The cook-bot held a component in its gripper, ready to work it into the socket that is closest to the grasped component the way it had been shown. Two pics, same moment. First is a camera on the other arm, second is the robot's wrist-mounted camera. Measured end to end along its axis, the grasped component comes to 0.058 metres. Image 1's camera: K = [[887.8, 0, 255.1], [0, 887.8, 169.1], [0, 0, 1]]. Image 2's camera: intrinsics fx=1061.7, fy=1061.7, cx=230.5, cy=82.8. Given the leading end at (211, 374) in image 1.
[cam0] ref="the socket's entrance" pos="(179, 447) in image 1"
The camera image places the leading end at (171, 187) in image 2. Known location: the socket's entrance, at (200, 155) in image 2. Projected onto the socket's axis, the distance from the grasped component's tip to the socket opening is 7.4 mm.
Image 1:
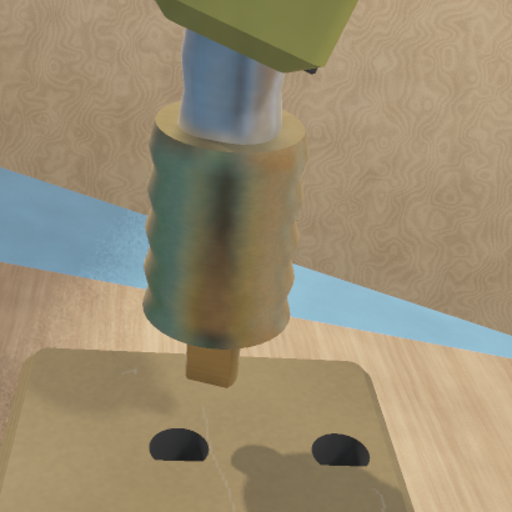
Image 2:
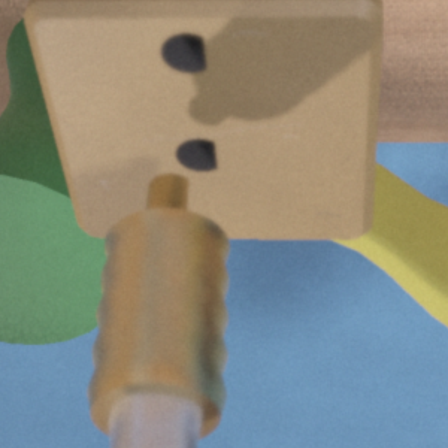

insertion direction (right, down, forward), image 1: [-0.11, 0.92, 0.39]
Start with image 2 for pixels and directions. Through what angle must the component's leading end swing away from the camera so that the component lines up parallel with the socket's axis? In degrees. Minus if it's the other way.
1.3
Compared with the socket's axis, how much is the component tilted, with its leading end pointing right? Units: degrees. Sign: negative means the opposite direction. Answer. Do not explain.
-2.5
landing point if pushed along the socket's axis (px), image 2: (177, 140)
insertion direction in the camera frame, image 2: [0.06, -0.70, 0.71]
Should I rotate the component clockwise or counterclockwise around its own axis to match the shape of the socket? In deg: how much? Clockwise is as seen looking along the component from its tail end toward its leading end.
counterclockwise, 19.0°
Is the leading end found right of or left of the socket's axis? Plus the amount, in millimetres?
left, 3 mm
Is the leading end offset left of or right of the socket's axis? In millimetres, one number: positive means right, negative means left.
-3
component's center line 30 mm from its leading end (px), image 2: (154, 432)
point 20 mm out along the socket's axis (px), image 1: (194, 281)
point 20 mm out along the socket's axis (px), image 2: (186, 292)
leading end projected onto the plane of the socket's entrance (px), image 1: (205, 432)
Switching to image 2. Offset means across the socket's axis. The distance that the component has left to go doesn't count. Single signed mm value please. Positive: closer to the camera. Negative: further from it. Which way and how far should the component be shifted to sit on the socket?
-2
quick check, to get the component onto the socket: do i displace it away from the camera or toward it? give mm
away from the camera, 2 mm
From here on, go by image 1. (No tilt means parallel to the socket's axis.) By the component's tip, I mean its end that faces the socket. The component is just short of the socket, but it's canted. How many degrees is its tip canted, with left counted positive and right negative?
-1.5°
